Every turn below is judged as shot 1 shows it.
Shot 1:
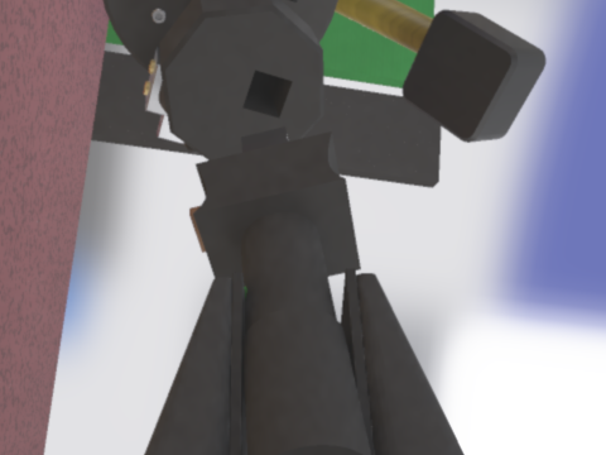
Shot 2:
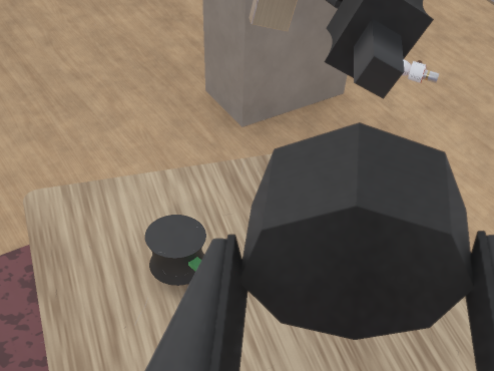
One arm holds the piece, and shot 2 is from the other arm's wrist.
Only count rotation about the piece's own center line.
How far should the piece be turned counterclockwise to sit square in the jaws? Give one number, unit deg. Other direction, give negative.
-11
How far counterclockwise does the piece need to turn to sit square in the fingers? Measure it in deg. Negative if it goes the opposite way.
-11
